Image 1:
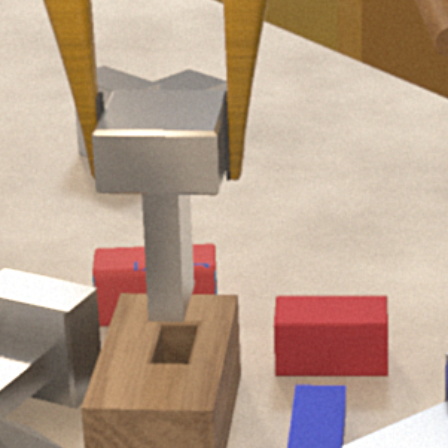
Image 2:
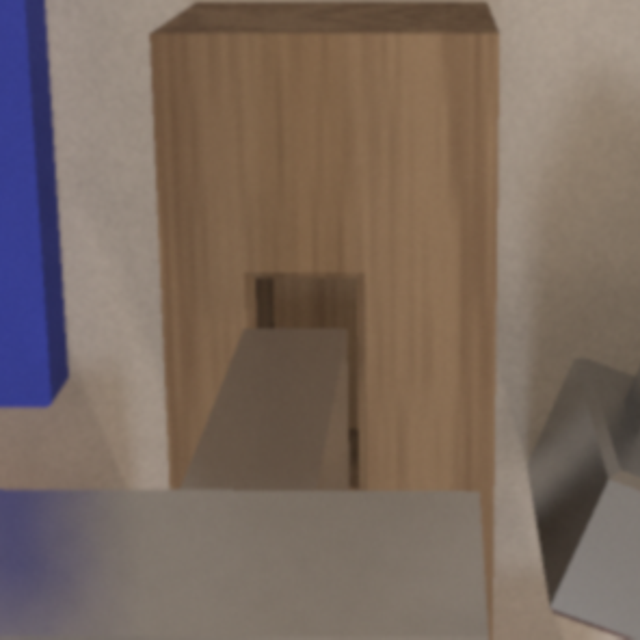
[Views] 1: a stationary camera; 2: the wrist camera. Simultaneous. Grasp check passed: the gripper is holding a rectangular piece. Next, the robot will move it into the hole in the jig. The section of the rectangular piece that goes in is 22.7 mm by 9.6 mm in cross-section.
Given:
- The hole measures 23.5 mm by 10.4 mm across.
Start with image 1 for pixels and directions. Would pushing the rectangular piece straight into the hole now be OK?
Yes. It's lined up and straight, so slide it straight in.
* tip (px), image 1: x=171, y=302
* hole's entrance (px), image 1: x=174, y=341
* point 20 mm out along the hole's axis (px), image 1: x=170, y=276
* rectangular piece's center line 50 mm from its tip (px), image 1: x=163, y=131
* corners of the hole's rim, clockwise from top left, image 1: x=161, y=321, x=198, y=322, x=188, y=362, x=149, y=361
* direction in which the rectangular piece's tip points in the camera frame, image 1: [0.04, 0.89, 0.45]
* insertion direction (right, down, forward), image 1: [0.05, 0.89, 0.46]
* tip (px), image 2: x=298, y=441
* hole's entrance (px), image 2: x=307, y=389
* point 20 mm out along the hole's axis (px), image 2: x=287, y=480
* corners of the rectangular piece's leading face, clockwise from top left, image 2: x=244, y=328, x=347, y=328, x=350, y=549, x=250, y=549
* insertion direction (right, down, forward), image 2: [0.00, -0.21, 0.98]
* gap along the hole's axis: 12 mm
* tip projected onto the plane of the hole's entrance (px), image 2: x=309, y=389
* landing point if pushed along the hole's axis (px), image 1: x=173, y=341
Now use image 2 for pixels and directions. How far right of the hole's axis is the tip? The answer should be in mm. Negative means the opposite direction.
0
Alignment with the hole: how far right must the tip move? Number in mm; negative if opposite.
0
